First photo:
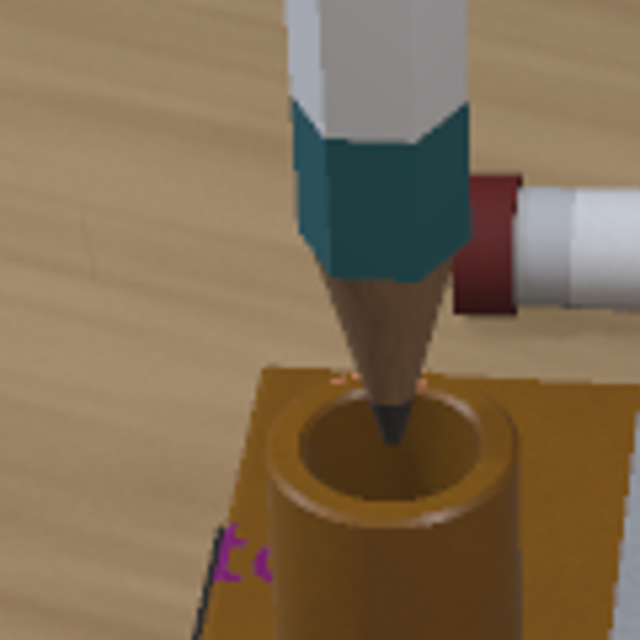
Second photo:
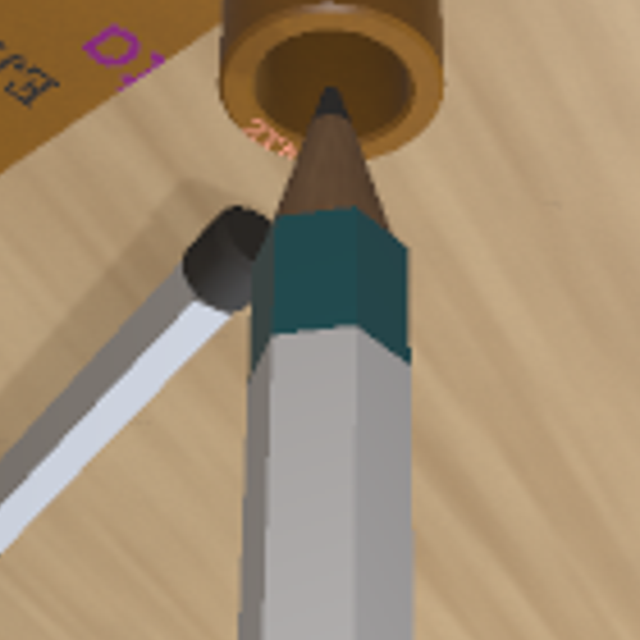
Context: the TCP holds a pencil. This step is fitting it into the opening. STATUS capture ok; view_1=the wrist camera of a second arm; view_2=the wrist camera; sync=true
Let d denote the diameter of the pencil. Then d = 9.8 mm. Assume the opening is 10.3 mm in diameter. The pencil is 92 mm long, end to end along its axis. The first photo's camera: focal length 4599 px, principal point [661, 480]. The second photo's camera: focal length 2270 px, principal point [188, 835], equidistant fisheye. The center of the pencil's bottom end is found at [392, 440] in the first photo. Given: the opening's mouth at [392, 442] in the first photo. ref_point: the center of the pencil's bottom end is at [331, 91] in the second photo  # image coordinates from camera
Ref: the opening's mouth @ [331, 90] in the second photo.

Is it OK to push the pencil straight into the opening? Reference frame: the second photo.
Yes. It's lined up and straight, so push it straight in.

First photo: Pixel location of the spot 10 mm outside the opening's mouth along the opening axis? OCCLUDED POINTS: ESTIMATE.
[387, 304]

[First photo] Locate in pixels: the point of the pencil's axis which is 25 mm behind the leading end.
[378, 83]

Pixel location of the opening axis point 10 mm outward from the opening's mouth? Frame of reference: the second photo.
[329, 199]

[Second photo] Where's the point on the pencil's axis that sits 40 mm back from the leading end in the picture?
[325, 600]

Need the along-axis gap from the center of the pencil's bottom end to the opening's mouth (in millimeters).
0.2 mm

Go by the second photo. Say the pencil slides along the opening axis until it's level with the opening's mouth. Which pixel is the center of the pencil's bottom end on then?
[331, 89]

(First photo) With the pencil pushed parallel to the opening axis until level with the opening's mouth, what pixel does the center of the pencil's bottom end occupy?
[392, 442]
